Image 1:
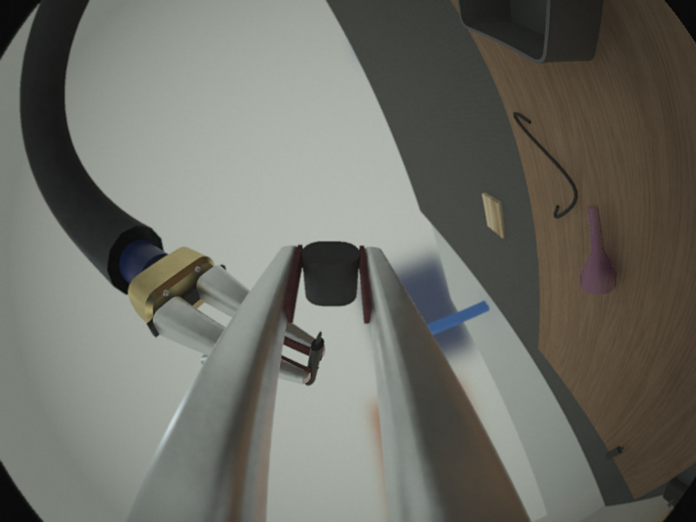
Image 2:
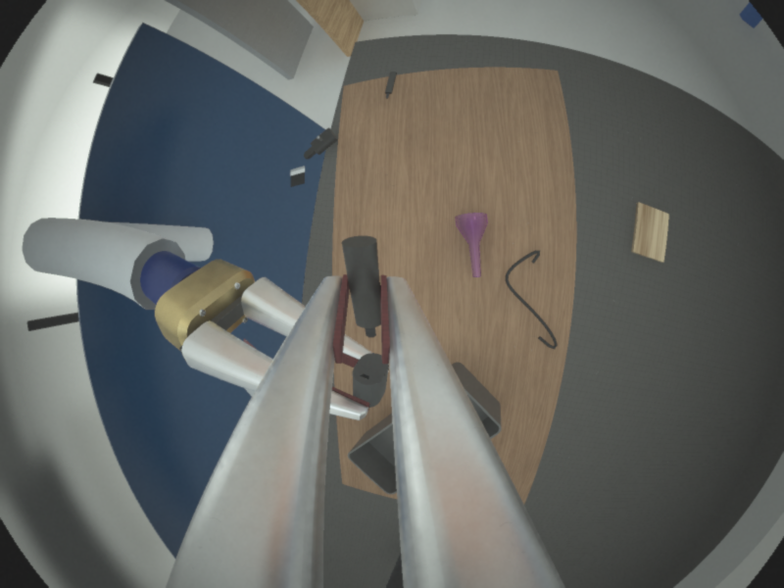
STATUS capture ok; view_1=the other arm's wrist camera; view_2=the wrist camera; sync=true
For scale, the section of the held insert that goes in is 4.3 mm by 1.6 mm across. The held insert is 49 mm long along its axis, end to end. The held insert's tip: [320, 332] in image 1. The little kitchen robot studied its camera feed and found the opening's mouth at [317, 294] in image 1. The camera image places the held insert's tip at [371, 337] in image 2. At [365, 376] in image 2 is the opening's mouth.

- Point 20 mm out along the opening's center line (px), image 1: [319, 324]
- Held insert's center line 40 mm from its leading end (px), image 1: [311, 372]
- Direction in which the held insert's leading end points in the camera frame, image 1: [0.22, -0.83, -0.50]
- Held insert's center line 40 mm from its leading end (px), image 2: [361, 263]
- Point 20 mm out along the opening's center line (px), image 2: [366, 349]
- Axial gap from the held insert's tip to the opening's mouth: 29.0 mm
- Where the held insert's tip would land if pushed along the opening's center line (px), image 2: [369, 377]
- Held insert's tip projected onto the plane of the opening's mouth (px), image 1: [317, 290]
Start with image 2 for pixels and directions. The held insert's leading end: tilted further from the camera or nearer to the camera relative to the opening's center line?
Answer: Further
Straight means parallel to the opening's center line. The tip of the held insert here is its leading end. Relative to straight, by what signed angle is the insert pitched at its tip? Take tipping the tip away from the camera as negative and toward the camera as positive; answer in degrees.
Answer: -9°
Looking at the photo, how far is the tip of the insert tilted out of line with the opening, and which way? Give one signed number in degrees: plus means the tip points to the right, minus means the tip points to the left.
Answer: 7°
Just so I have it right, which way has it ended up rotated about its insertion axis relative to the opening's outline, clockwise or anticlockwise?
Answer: Anticlockwise
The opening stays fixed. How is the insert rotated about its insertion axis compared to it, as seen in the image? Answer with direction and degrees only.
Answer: counterclockwise 24 degrees
